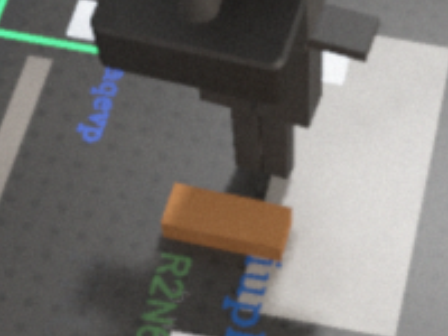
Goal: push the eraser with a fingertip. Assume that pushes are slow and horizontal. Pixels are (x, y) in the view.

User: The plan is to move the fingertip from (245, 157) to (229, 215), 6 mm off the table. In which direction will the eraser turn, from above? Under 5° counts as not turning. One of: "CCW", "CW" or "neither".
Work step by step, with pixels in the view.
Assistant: In the view, it goes mostly down.
The center of mass is at (227, 222).
The push's line passes through the center of mass.
Pushing down, through the center of mass, slides it with almost no turn.
Answer: neither
